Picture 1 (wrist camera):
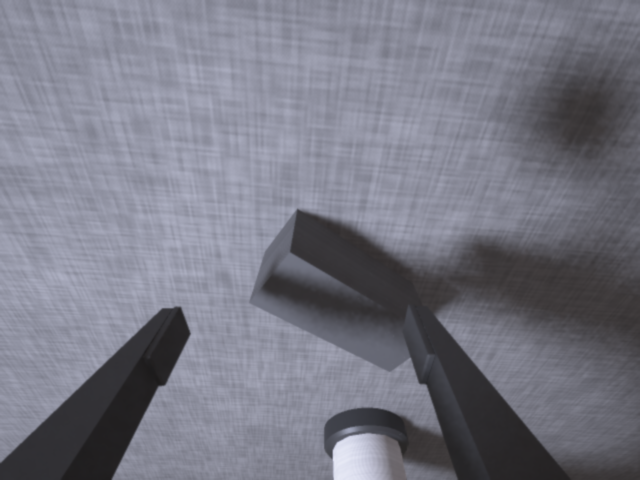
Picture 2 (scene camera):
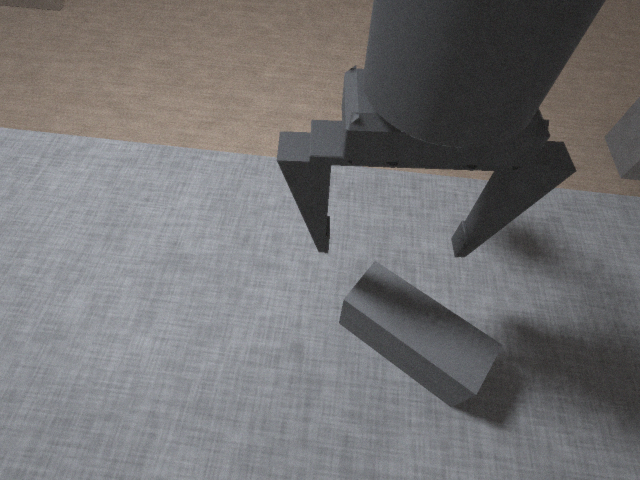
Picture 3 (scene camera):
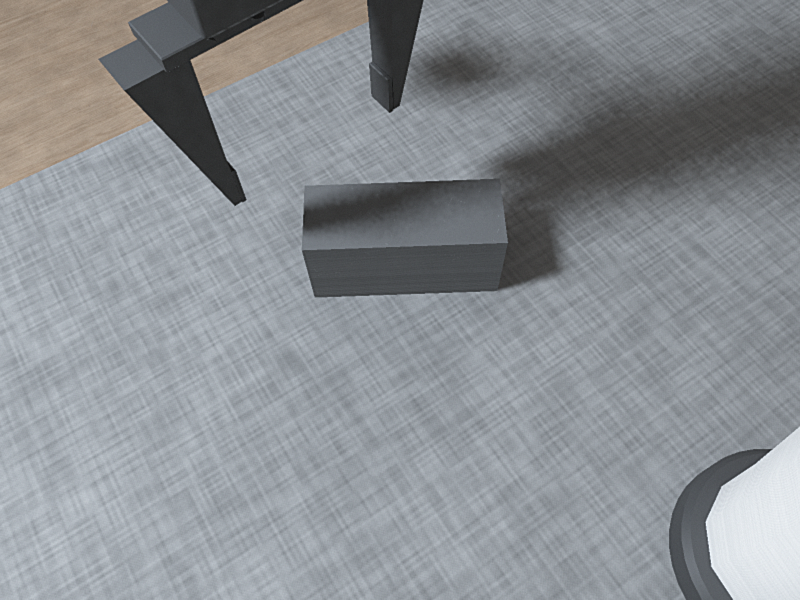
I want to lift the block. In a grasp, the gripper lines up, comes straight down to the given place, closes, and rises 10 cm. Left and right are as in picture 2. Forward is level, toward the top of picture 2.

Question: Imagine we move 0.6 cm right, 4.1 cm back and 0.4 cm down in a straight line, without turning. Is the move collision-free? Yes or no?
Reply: Yes
